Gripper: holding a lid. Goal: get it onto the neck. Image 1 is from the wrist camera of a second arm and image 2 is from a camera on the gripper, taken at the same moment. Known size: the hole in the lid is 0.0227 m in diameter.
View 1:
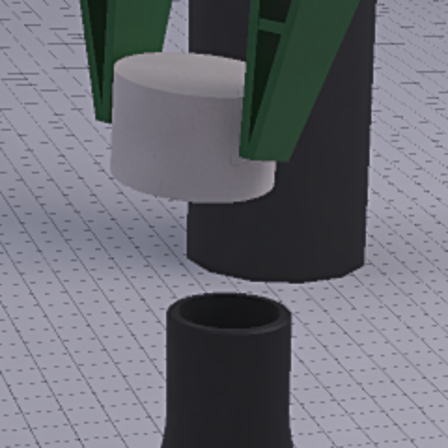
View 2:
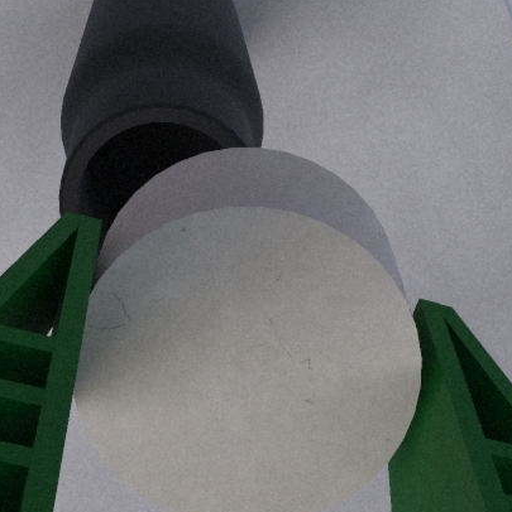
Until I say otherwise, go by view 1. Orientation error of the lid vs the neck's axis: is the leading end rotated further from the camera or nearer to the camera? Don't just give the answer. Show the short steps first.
Leading end at (193, 177)
10 mm back along its center line: (196, 120)
If it were straight, that would be at (193, 119)
The difference has a component of 0.5 px nearer to the camera
At about 1.47 px/mm, that's 0.5 / 1.47 = 0.3 mm
Its tail end leans asin(0.3 / 10) = 2° that way, so its leading end points further from the camera
Answer: Further
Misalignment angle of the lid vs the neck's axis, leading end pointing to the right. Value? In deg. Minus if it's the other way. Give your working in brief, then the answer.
Leading end at (193, 177)
10 mm back along its center line: (196, 120)
If it were straight, that would be at (193, 119)
The difference has a component of 2.8 px to the right
At about 6.14 px/mm, that's 2.8 / 6.14 = 0.5 mm
Its tail end leans asin(0.5 / 10) = 3° that way, so its leading end points to the left
Answer: -3
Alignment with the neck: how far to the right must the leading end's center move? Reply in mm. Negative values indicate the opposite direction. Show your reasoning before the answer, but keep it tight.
Leading end at (193, 177), neck at (229, 311)
Gap along the axis ≈ 22.6 mm
Pushed straight on, it lands at (192, 302)
Its miss has a component of 37.7 px to the left
Scale that way ≈ 5.91 px/mm
Offset = 37.7 / 5.91 = 6.4 mm
Answer: +6.4
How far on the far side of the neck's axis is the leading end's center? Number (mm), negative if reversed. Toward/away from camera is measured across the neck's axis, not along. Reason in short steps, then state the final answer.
View 1: leading end at (193, 177), neck at (229, 311)
View 2: leading end at (246, 293), neck at (161, 203)
Let g be the gap along the axis, d the offset away from view 1's camera, and s the offset to the right in view 1
s ≈ -6.4 mm
In view 1 it looks 22.7 mm out along the axis: 0.94 g + 0.34 d = 22.7
In view 2 it looks 7.9 mm out along the axis: 0.3 g + 0.86 d + 0.41 s = 7.9
Solving: g = 22.6 mm, d = 4.4 mm
Answer: +4.4
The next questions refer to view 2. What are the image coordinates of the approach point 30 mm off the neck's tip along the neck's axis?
(160, 310)
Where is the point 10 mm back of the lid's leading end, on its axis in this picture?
(246, 335)
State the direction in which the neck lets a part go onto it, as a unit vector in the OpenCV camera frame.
[-0.05, -0.34, 0.94]
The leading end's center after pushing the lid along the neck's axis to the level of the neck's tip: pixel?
(234, 216)
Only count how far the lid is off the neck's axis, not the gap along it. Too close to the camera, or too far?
Too far.
